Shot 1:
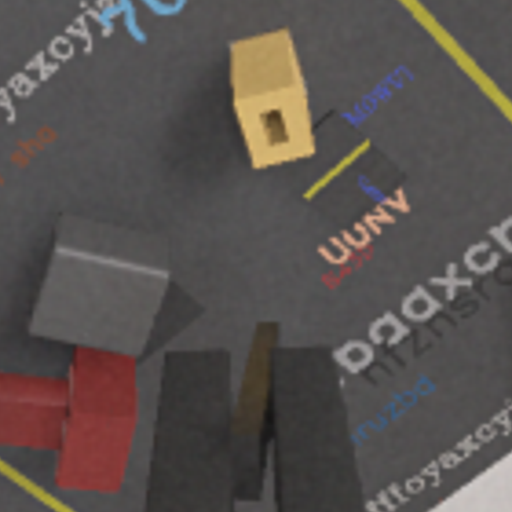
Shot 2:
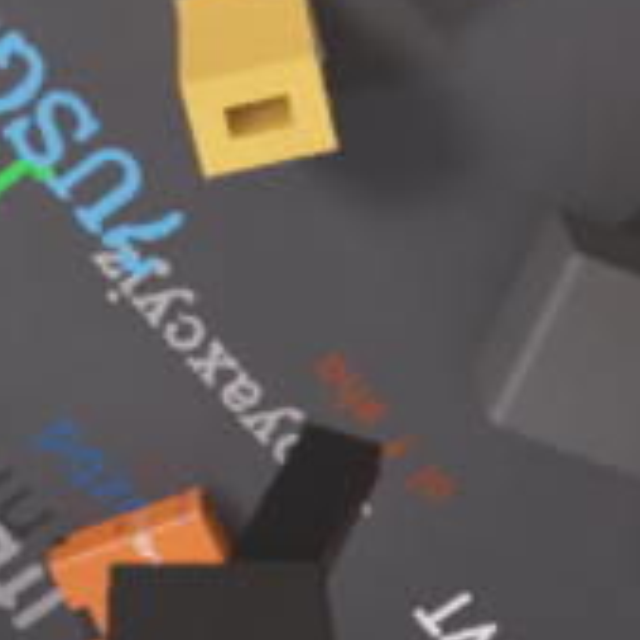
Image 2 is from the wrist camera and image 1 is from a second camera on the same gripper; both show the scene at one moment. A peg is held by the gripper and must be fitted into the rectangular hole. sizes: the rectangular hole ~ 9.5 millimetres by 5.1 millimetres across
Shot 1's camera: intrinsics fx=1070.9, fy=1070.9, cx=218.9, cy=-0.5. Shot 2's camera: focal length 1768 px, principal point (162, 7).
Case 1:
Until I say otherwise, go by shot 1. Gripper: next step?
Swing the peg's back end 4 deg right and 25 deg away from the camera, pivoting on its tip. Twist it 14 deg counterclockwise, as seen from its back end. Move the peg 0.005 m right and 0.005 m towards the camera. Then push it straight in.
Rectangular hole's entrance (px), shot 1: (274, 127)
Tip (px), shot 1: (268, 345)
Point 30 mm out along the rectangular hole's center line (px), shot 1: (281, 196)
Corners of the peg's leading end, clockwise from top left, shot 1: (257, 322), (279, 322), (280, 369), (258, 368)
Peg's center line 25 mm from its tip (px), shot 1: (260, 389)
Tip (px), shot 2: (343, 447)
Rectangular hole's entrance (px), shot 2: (259, 117)
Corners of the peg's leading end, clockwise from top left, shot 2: (306, 421), (382, 443), (380, 473), (306, 451)
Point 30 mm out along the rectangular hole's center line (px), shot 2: (271, 222)
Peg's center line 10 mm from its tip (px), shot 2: (310, 508)
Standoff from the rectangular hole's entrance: 0.070 m
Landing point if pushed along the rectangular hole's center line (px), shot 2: (297, 145)
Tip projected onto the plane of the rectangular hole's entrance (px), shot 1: (256, 148)
